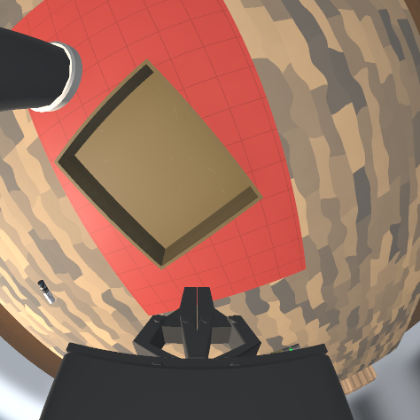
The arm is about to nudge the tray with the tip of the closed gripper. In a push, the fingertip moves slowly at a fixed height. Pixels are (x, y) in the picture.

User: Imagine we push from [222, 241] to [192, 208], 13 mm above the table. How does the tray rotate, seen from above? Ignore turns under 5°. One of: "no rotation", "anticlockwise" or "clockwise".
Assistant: no rotation
